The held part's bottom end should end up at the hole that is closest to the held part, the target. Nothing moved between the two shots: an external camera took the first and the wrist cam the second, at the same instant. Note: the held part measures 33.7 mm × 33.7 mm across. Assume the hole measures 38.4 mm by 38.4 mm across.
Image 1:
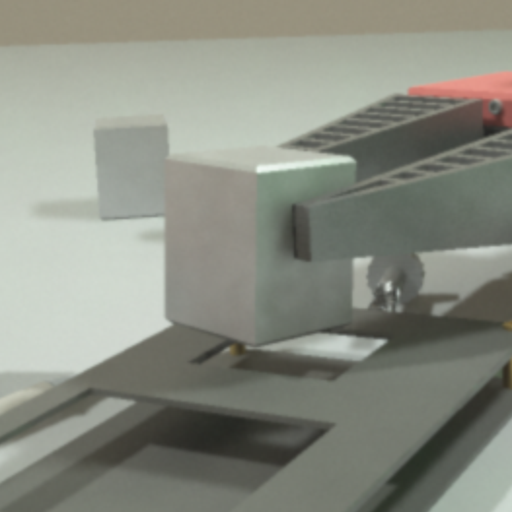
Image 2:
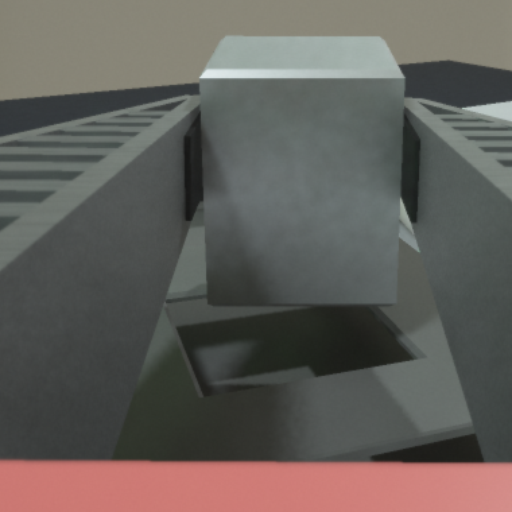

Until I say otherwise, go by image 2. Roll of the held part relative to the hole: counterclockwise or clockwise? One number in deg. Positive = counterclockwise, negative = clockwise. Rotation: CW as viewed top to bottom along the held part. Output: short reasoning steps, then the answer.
Across its bottom, its midline runs from (223, 267) to (380, 267)
Matched to the hole, that would run from (225, 279) to (374, 255)
So it's rolled about 19° clockwise
Answer: -19

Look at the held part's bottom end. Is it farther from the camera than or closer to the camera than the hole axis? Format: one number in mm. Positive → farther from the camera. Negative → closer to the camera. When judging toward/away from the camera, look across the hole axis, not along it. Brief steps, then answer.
Image 2: bottom at (302, 267), hole at (282, 323)
Image 1: bottom at (258, 324), hole at (294, 347)
Let g be the gap along the axis, d the offset away from image 2's camera, and s the offset to the right in image 2
s ≈ 3.7 mm
In image 2 it looks 10.8 mm out along the axis: 0.9 g + 0.45 d - 0.01 s = 10.8
In image 1 it looks -9.0 mm across the axis (right is positive): -0.71 d - 0.7 s = -9.0
Solving: g = 7.5 mm, d = 9.0 mm
Answer: 9.0

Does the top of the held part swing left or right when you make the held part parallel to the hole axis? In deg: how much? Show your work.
Bottom at (302, 267)
30 mm back along its center line: (302, 122)
If it were straight, that would be at (304, 119)
The difference has a component of 1.7 px left
At about 5.27 px/mm, that's 1.7 / 5.27 = 0.3 mm
Its top leans asin(0.3 / 30) = 1° that way, so its bottom points right
Answer: 1° right

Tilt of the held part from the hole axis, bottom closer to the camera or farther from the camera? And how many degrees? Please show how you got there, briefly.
If it were straight, the held part would be seen about 67° from end-on
It's seen about 63° from end-on
Its top leans 67 - 63 = 4° closer to the camera, so its bottom points farther from the camera
Answer: 4° farther

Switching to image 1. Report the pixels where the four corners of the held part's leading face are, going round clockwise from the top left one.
(171, 323), (260, 304), (345, 326), (254, 347)

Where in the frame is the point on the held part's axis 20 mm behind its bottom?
(259, 248)

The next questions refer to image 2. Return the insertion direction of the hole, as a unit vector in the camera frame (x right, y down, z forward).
[-0.02, 0.98, 0.21]

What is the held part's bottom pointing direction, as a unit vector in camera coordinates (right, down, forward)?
[-0.01, 0.96, 0.28]

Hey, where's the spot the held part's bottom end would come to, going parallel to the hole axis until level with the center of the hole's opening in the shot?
(301, 303)

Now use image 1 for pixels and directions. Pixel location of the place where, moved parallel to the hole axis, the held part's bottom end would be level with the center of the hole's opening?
(259, 353)

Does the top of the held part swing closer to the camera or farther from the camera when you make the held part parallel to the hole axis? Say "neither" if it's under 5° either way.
neither

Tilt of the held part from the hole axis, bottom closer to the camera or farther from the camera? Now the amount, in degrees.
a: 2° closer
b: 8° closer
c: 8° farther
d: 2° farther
a
